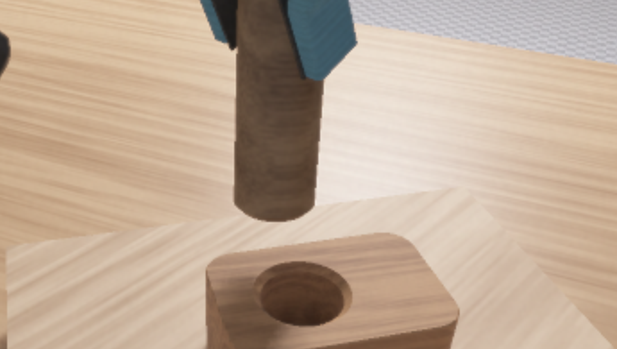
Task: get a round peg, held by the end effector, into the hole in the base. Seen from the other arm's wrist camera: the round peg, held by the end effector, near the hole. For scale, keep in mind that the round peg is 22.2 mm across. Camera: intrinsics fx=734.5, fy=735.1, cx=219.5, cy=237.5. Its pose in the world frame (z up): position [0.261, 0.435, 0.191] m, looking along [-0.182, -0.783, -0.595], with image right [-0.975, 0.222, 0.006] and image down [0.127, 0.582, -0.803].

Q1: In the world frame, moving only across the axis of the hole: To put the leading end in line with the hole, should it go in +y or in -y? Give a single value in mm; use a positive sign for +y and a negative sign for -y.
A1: 19.4
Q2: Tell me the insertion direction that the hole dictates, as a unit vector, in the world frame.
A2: [0.00, 0.00, -1.00]
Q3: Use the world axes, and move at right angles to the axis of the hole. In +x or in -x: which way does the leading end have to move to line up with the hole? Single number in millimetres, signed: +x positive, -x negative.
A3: -3.1
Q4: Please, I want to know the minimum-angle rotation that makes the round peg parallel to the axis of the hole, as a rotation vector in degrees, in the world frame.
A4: [-9, 2, 0]
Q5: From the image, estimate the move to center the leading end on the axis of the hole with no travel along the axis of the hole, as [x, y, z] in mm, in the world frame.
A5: [-3.1, 19.4, 0.0]
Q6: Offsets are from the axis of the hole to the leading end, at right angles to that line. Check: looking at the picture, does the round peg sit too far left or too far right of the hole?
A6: Too far left
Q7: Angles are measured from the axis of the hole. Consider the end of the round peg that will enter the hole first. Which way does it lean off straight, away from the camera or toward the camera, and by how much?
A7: Toward the camera, 9°
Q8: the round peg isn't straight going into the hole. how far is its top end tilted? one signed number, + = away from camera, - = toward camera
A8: +9°
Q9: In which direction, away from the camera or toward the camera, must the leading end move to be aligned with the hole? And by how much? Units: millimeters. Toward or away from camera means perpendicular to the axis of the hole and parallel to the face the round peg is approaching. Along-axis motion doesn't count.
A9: toward, 17.2 mm
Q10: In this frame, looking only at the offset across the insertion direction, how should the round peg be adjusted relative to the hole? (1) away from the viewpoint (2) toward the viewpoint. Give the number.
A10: 2
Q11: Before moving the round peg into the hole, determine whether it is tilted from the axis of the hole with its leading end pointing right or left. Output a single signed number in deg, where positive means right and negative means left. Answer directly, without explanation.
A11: 1
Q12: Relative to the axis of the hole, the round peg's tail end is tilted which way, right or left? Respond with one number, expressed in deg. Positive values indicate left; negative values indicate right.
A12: 1
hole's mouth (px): (302,292)
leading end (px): (273,207)
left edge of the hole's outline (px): (260,288)
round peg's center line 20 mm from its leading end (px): (277,138)
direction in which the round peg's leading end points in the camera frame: [-0.01, 0.89, 0.46]
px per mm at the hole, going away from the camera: 2.4
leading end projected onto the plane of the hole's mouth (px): (271,250)
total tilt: 9°
